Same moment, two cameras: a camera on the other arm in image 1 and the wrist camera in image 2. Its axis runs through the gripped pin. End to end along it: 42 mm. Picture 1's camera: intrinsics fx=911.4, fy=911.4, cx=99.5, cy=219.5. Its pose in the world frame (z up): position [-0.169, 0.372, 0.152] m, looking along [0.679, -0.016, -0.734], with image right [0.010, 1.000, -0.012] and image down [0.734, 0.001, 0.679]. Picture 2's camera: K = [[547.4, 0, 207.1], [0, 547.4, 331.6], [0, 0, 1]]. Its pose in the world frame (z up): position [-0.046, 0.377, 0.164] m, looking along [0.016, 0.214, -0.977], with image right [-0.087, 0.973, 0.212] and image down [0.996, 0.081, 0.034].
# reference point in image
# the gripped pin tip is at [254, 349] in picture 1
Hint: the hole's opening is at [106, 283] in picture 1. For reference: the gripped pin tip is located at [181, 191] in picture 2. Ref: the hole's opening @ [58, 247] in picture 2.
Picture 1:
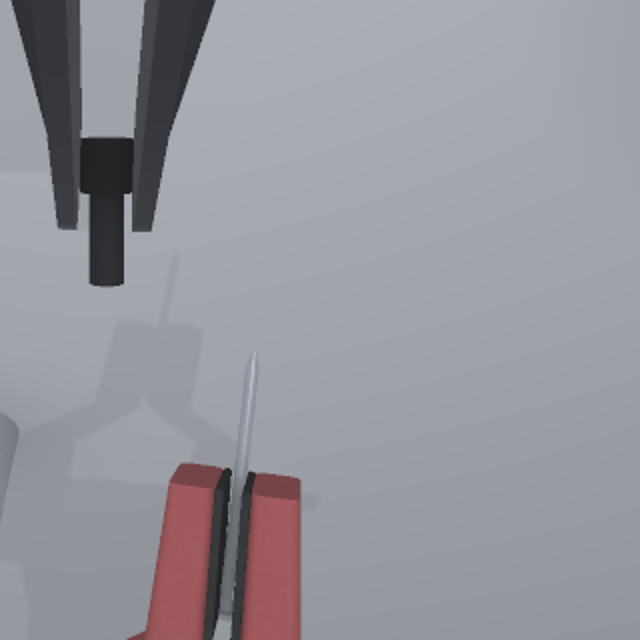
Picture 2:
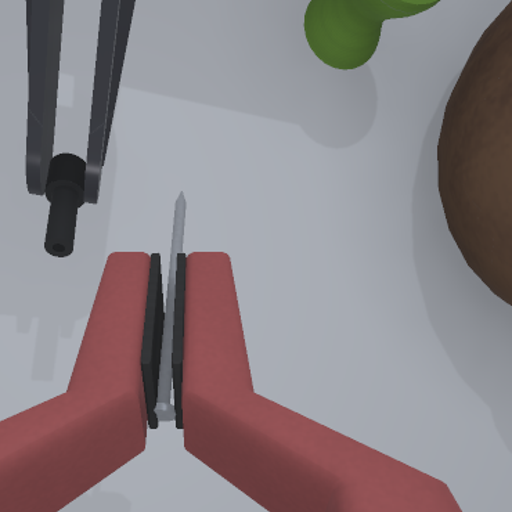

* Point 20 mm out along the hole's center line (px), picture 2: [48, 329]
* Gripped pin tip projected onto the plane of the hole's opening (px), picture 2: [181, 174]

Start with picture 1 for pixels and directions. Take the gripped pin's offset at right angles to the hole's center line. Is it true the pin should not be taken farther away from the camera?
No

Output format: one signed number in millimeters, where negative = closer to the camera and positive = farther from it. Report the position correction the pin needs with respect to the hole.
22.0
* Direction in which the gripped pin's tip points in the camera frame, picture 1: [0.08, -0.98, -0.19]

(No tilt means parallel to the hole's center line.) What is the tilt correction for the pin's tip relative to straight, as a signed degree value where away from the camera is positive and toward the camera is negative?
+3°

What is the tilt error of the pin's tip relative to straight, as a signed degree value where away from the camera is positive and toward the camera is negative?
-3°
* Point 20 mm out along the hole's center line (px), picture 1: [106, 398]
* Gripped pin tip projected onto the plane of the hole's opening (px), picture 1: [255, 318]
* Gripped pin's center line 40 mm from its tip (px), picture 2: [163, 404]

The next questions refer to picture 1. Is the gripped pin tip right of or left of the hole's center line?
Right

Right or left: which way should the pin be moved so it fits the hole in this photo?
left

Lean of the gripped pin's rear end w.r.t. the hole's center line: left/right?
Left

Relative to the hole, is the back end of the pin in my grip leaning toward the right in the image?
No
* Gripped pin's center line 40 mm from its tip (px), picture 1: [225, 603]

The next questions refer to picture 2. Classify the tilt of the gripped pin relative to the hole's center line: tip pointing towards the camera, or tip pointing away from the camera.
Towards
